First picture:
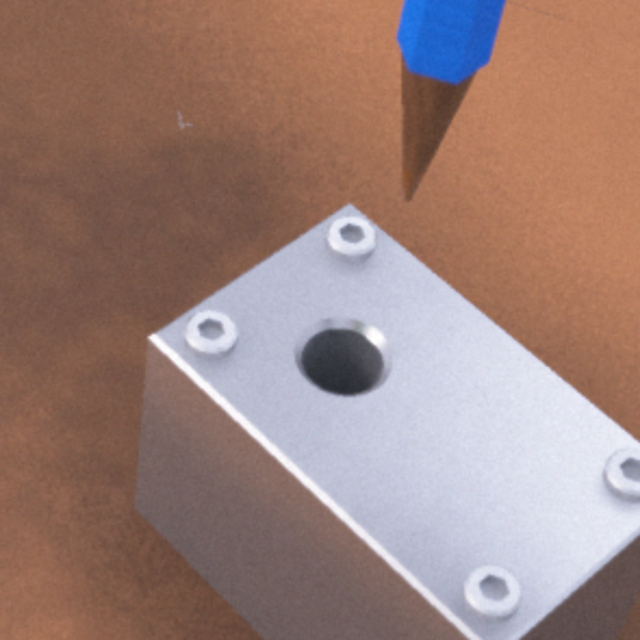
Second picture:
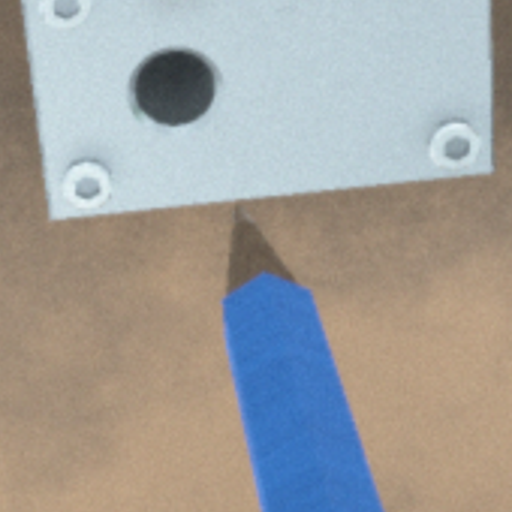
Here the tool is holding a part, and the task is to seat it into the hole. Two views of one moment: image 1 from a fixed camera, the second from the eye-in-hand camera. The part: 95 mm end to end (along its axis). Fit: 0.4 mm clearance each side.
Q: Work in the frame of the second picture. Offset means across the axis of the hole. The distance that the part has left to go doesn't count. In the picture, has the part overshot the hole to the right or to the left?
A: It has overshot to the right.
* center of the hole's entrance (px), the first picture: (343,356)
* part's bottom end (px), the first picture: (407,198)
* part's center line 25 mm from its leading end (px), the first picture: (446,31)
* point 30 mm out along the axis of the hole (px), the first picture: (378,197)
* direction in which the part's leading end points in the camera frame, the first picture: [-0.05, 0.63, 0.77]
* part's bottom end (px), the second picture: (238,209)
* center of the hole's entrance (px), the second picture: (175,91)
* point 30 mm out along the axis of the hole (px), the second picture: (198,196)
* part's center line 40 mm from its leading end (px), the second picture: (297,426)
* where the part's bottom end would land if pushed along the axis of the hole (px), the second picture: (206,90)
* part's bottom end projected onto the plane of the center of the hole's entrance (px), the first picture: (364,377)
